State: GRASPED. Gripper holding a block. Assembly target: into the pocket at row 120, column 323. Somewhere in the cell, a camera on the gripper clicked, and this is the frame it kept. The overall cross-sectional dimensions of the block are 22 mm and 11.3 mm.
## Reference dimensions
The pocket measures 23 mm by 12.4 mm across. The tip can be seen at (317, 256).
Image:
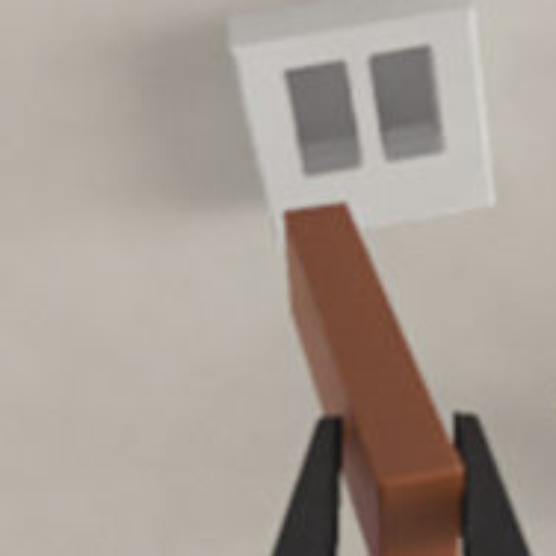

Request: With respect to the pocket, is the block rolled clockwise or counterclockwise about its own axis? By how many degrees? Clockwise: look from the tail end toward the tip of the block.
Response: Clockwise, 7°
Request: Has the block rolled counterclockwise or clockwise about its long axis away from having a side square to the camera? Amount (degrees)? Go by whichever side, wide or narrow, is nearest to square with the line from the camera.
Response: Clockwise, 14°
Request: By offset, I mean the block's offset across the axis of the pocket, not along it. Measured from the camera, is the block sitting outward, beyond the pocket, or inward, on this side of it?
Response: Outward
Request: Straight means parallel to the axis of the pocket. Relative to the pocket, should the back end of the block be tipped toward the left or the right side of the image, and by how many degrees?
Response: Toward the left side, 8 degrees
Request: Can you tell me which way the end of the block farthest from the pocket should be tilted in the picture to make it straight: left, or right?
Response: Left
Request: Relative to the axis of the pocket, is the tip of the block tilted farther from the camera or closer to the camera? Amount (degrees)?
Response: Closer, 3°
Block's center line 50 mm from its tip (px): (387, 444)
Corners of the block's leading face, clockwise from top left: (286, 210), (342, 202), (346, 299), (293, 308)
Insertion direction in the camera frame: [-0.12, -0.55, 0.82]
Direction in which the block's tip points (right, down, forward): [-0.26, -0.57, 0.78]
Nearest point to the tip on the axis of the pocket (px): (335, 193)
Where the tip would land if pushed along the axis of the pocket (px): (308, 179)
